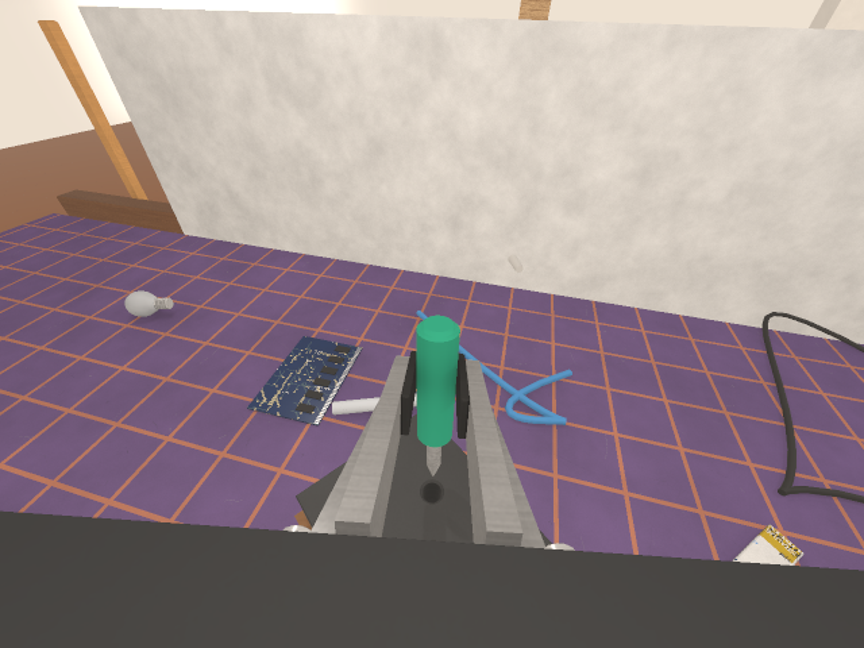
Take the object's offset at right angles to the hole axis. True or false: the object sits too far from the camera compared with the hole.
True
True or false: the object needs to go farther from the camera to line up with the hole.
False
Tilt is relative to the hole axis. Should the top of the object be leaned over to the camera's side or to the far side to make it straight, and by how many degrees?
To the camera's side, 7.2 degrees.
